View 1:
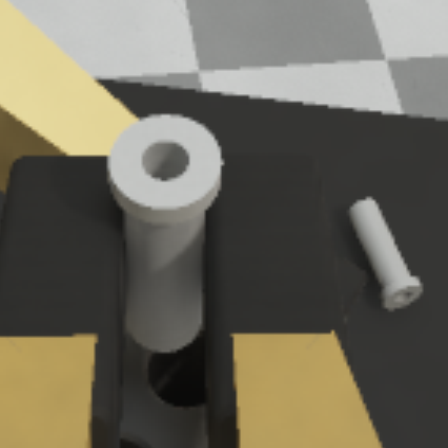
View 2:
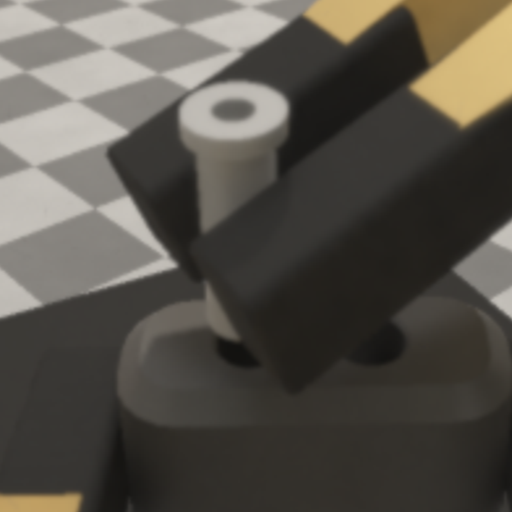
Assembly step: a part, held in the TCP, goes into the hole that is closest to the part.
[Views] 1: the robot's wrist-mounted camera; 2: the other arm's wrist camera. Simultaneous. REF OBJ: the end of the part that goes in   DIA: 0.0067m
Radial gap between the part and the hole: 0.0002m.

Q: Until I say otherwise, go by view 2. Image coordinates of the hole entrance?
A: (252, 339)
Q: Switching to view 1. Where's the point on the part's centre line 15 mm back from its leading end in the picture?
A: (165, 215)
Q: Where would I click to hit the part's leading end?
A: (164, 317)
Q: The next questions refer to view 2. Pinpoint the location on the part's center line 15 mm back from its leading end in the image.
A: (237, 180)
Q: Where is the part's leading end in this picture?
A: (244, 314)
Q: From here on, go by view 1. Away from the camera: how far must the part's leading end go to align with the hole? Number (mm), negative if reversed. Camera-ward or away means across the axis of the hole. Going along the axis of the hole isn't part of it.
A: -1.7
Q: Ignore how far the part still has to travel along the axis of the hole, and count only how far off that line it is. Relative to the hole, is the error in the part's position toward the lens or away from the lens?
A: Away from the lens
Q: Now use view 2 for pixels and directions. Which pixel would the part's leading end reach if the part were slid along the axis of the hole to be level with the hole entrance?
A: (246, 358)
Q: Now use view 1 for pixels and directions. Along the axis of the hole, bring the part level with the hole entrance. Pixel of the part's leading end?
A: (164, 349)
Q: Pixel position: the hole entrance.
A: (185, 367)
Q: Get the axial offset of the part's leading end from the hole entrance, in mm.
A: 5.3
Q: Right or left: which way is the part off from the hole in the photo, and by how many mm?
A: Left, 2.0 mm
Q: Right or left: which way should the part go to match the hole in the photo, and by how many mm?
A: Right, 2.0 mm
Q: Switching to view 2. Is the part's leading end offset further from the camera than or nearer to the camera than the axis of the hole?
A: Nearer
